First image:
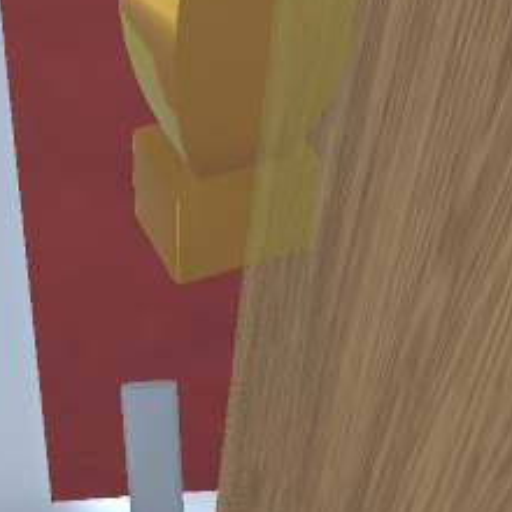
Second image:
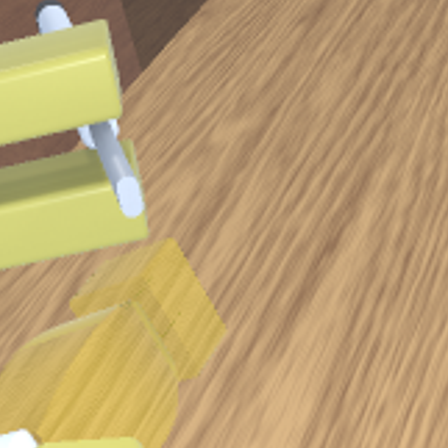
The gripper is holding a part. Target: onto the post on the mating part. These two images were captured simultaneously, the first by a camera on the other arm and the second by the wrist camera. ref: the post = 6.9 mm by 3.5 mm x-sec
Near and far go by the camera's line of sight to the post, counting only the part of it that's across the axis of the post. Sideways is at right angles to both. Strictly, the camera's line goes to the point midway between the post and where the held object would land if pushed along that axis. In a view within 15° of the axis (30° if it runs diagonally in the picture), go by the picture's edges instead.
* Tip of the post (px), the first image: (148, 385)
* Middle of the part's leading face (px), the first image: (221, 230)
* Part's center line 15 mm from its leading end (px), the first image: (227, 118)
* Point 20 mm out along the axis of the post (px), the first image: (137, 218)
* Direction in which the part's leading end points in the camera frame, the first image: [0.00, 0.58, 0.82]
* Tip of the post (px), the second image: (130, 196)
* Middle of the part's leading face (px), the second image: (164, 297)
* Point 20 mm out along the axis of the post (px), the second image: (150, 243)
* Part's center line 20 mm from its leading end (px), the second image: (108, 371)
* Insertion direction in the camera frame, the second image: [-0.06, -0.48, 0.88]
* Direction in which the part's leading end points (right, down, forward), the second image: [0.47, -0.56, 0.69]
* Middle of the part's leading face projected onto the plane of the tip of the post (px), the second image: (145, 251)
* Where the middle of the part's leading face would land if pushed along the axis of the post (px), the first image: (227, 378)
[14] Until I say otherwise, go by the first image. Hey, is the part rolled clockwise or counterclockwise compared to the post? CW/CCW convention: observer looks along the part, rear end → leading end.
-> Counterclockwise
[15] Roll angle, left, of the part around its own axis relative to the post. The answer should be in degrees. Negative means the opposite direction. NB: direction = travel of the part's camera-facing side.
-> -18
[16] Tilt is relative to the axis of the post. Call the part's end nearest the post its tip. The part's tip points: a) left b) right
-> a
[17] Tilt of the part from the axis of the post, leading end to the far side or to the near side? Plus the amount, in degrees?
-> 33° to the far side
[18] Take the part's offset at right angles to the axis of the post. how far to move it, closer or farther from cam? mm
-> closer, 1 mm
